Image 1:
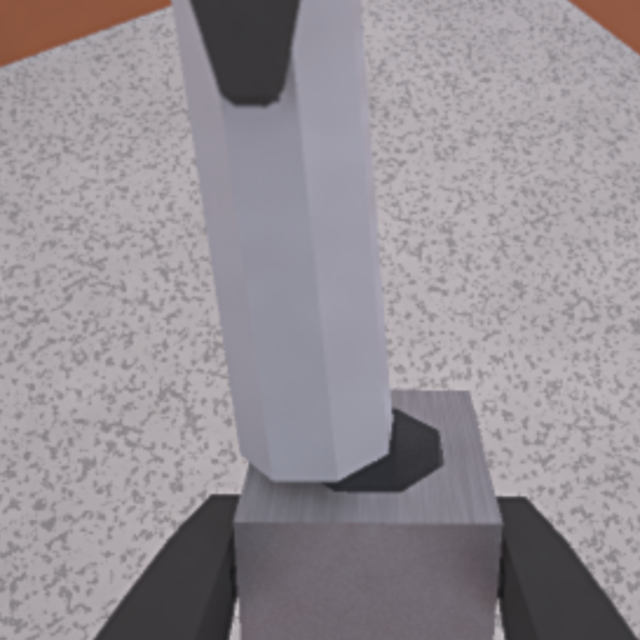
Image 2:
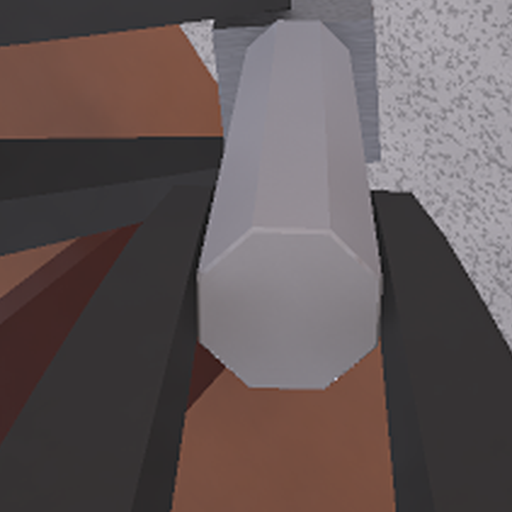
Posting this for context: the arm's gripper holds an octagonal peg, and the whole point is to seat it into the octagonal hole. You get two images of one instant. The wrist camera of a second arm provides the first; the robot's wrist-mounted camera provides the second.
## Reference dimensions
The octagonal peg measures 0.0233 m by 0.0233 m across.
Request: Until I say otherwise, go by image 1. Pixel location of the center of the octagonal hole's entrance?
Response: [368, 446]
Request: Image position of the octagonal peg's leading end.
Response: [318, 439]
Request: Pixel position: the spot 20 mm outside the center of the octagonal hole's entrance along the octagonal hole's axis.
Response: [369, 333]
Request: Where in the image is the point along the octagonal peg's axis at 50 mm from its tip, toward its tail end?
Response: [283, 129]
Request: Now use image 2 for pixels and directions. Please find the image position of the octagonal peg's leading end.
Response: [297, 68]
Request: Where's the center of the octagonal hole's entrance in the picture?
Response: [298, 97]
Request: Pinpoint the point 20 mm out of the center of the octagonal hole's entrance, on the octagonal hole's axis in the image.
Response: [297, 144]
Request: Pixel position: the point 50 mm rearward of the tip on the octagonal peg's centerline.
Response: [293, 180]
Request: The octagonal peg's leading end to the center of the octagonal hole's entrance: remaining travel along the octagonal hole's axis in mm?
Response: 1.1 mm
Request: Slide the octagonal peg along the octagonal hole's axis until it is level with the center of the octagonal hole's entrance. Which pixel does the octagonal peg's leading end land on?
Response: [297, 66]
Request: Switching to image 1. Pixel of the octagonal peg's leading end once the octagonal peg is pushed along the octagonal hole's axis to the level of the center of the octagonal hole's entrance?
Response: [318, 445]
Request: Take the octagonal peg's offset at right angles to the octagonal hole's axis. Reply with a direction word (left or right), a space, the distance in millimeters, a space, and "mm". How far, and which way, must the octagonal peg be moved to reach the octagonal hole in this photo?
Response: right 8.1 mm
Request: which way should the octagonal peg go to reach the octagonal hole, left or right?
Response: right
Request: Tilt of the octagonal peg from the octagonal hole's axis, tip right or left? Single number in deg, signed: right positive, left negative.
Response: 5
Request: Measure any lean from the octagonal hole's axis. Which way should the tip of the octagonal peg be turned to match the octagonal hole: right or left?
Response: Left
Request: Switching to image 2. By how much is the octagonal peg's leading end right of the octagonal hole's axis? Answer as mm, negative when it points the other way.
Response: -0.4
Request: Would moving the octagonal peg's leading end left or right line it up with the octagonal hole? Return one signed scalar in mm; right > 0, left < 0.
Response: 0.4
